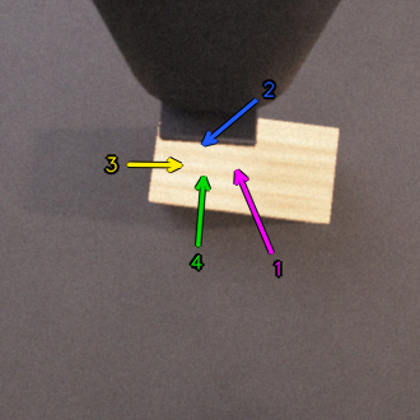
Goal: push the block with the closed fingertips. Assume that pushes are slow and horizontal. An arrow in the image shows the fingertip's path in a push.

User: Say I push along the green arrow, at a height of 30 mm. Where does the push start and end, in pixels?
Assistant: From (198, 245) to (203, 178)

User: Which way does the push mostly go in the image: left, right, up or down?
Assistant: up

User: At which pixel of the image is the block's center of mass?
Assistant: (241, 169)

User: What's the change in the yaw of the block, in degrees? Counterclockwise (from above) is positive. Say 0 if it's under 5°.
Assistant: -25
